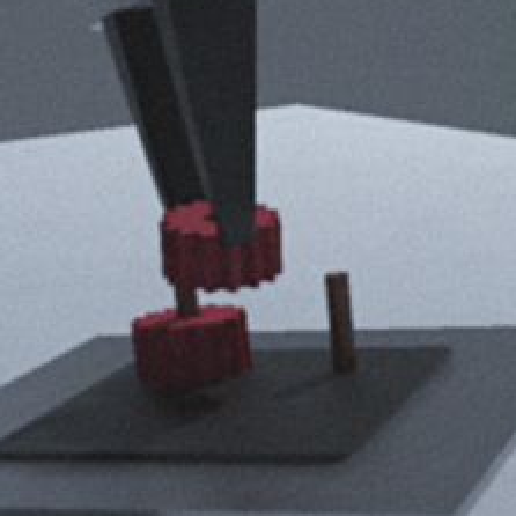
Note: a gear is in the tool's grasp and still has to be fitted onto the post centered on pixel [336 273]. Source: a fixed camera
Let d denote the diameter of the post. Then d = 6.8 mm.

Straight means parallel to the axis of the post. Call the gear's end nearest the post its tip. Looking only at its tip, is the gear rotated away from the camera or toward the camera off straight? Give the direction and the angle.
Away from the camera, 9.2°
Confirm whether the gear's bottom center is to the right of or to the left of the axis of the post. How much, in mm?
30 mm left
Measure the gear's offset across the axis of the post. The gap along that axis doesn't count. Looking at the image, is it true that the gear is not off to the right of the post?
Yes
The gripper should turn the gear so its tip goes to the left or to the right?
So the tip goes to the right.
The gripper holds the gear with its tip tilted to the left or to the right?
The tip is tilted to the left.
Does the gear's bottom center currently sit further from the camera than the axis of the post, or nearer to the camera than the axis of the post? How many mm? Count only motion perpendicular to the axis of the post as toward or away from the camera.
Unclear from this view: somewhere between 9 mm nearer and 5 mm further. I'd look again from closer, or from another side.
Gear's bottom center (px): x=222, y=273
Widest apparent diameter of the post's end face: 26 px
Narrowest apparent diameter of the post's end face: 5 px
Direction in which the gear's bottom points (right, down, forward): [0.03, 0.94, 0.34]
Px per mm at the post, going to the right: 3.8
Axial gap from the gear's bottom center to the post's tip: 3 mm
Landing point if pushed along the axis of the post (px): x=223, y=284
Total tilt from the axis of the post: 10.0°
